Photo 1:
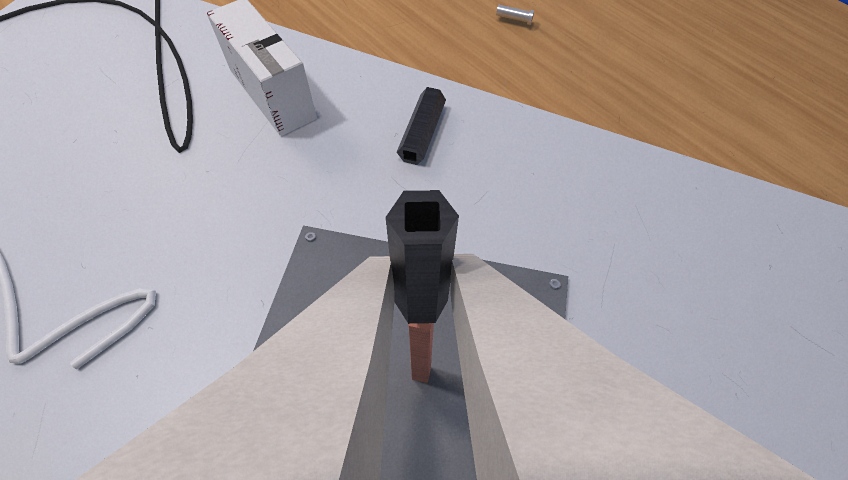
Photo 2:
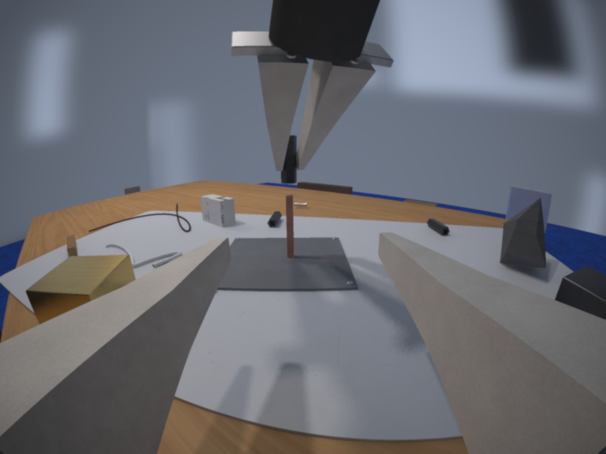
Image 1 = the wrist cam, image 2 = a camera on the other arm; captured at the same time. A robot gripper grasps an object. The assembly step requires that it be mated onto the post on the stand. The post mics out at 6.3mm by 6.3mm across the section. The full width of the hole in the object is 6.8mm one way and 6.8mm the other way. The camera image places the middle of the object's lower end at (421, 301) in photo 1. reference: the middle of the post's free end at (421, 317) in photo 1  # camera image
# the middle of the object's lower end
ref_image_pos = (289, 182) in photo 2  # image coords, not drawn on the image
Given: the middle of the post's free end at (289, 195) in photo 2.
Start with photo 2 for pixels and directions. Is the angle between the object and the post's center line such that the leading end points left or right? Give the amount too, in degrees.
0 degrees
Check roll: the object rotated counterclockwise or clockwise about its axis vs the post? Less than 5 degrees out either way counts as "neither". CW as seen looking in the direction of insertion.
Counterclockwise
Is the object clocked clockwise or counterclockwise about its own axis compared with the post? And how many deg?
Counterclockwise, 14 degrees
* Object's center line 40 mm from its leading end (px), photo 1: (422, 220)
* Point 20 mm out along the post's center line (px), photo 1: (421, 287)
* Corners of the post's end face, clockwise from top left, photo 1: (413, 305), (434, 309), (430, 330), (408, 325)
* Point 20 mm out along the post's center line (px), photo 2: (289, 172)
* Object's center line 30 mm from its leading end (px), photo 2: (288, 148)
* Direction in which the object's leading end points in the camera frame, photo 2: [0.00, 0.96, 0.29]
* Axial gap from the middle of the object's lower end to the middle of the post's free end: 11 mm
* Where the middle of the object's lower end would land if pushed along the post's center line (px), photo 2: (289, 195)
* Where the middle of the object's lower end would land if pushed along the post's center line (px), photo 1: (421, 317)
